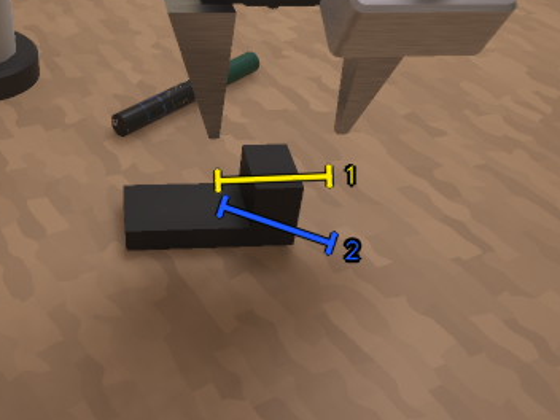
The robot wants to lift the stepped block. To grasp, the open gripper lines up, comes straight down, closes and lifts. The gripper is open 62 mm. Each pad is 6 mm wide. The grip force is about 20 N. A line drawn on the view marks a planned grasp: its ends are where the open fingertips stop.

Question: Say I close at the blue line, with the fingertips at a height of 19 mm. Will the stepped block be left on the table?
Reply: Yes
